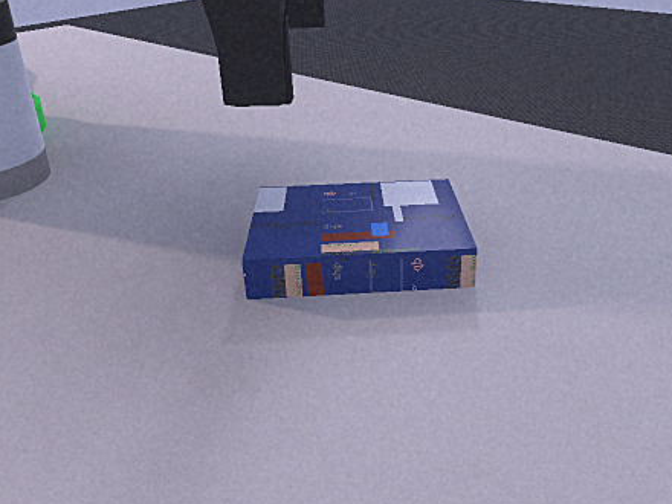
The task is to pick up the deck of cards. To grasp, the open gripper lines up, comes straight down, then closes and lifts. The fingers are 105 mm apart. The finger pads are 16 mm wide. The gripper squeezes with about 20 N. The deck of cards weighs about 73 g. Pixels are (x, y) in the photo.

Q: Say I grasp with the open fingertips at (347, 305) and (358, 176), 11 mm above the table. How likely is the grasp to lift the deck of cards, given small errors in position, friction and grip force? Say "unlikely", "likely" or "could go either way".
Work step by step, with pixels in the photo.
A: Way in: clear.
The fingers overlap it by 6 mm from their tips.
Width at the pads: 62 mm
Once gripped, the pads press on it head-on.
Weight: about 73 g
Center of mass: (358, 233), 2 mm horizontally from the middle of where it's gripped
The pads can hold that.
Answer: likely
